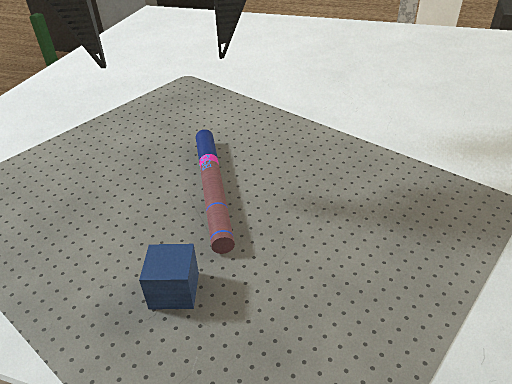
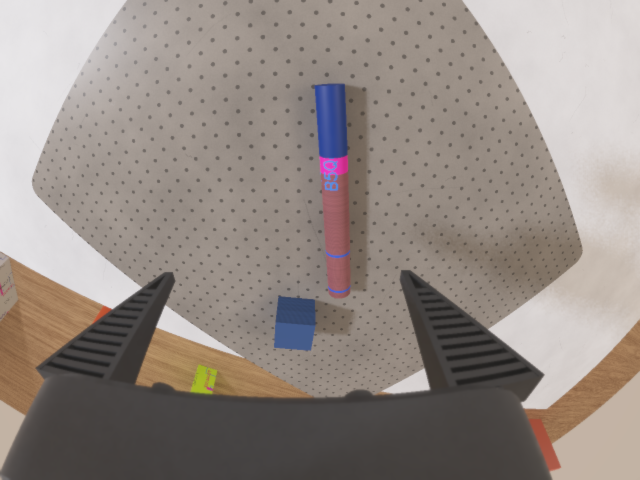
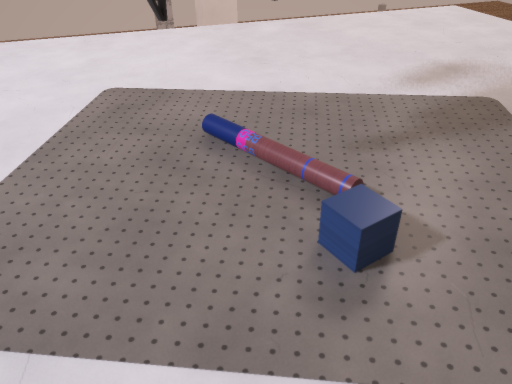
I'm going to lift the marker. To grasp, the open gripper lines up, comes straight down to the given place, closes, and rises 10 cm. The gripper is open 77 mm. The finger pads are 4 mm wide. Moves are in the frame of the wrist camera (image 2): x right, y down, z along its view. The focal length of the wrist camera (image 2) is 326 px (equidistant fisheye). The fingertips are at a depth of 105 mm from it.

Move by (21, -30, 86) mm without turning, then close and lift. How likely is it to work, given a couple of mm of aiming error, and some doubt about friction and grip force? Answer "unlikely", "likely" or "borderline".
unlikely
